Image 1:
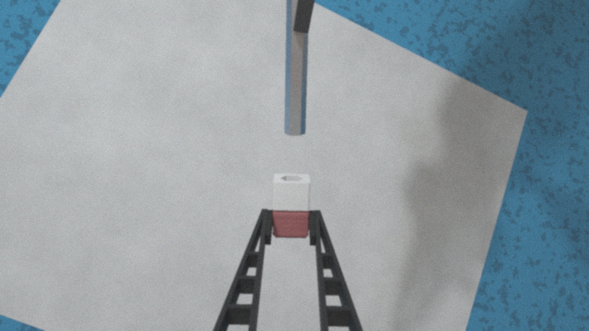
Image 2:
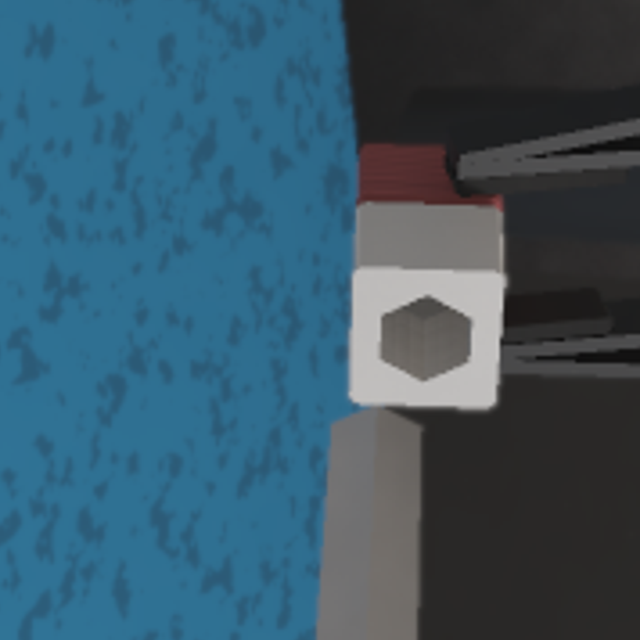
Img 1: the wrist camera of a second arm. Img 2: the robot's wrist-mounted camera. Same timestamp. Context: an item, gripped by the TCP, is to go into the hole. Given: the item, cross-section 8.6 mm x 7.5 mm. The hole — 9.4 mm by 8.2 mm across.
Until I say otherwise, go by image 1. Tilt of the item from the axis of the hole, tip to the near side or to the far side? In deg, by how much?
0°

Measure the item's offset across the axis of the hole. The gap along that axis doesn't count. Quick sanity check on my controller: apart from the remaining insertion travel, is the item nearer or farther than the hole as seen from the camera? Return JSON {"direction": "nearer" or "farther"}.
{"direction": "farther"}

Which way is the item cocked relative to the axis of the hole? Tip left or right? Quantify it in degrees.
0°

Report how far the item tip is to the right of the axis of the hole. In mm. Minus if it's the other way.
+1

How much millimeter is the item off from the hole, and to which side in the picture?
1 mm to the right
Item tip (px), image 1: (294, 134)
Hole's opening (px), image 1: (291, 178)
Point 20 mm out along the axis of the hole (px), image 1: (292, 129)
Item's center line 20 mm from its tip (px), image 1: (296, 84)
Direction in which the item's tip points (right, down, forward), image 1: [-0.02, 0.97, 0.24]
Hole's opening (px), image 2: (425, 339)
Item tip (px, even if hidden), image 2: (376, 442)
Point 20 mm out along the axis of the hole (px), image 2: (425, 472)
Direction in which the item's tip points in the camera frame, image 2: [0.03, -0.60, 0.80]
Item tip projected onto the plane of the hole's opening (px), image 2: (379, 329)
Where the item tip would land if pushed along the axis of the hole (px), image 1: (293, 175)
